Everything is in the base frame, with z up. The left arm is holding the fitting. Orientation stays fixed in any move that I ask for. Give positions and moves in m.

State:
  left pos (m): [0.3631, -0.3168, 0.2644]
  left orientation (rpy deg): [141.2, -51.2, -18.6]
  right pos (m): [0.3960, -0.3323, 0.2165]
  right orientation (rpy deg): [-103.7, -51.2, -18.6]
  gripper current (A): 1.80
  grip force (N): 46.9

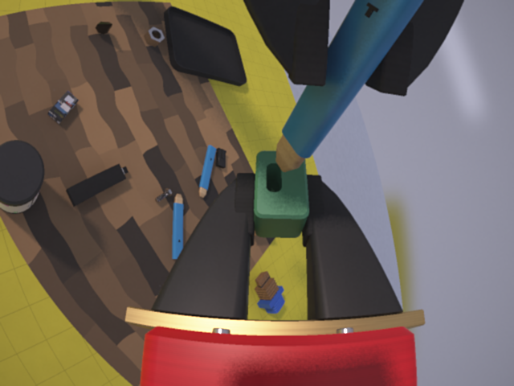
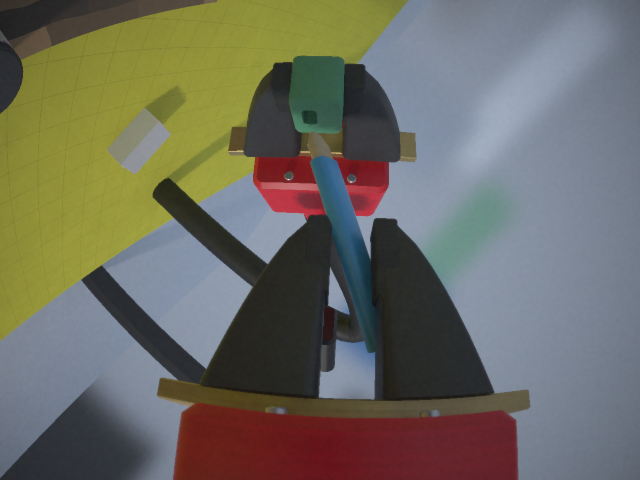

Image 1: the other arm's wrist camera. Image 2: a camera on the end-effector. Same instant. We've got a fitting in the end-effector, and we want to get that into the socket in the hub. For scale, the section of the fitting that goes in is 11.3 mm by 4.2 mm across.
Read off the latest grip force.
46.9 N

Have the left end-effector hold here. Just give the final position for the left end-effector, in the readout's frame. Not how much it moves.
[0.3631, -0.3168, 0.2644]
